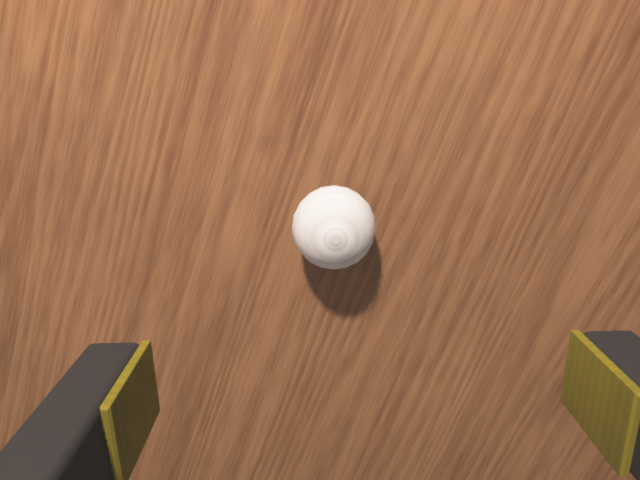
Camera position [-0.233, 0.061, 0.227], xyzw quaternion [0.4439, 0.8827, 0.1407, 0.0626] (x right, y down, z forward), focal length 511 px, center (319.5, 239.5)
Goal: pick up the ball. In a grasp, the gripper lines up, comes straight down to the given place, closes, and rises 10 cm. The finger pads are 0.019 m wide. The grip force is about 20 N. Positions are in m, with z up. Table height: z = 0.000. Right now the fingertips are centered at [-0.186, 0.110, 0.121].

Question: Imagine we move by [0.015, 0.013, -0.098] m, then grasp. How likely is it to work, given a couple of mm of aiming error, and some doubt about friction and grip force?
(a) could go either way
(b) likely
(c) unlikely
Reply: c

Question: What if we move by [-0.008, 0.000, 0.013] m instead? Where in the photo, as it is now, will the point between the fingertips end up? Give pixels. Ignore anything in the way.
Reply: [390, 375]

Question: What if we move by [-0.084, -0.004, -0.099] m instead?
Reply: [464, 67]

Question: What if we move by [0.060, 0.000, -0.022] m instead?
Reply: [232, 470]

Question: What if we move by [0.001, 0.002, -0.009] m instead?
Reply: [363, 357]
